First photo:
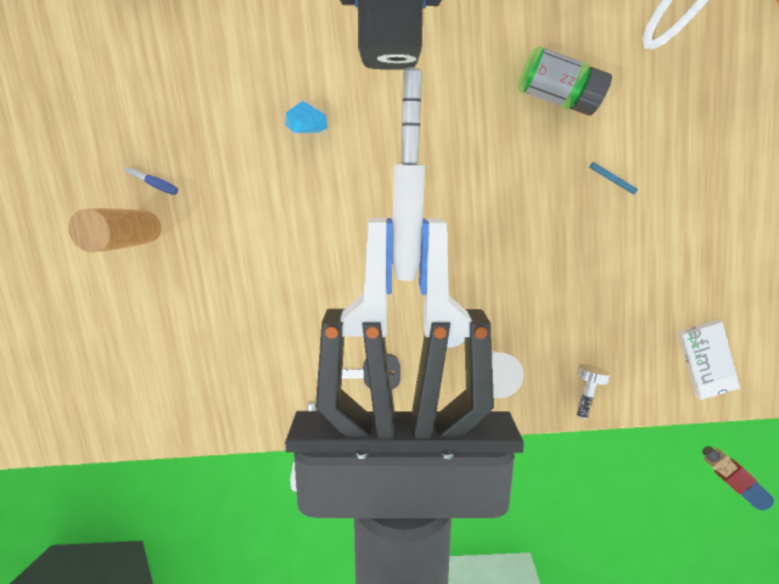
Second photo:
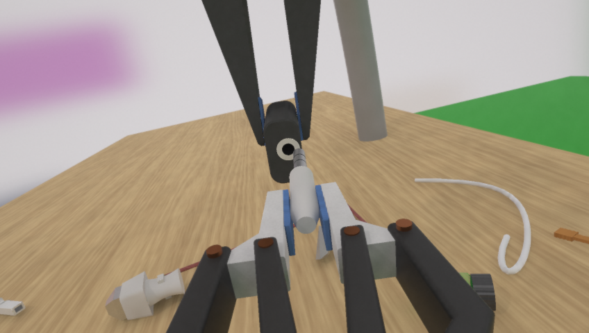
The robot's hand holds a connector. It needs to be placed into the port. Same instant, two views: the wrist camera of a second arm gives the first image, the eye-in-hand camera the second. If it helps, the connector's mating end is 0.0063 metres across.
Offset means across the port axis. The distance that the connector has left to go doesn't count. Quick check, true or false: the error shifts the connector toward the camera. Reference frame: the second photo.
False
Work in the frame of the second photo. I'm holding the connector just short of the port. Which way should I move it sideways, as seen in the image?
Left.
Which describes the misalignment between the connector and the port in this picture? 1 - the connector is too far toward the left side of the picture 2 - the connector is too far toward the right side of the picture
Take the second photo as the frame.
2
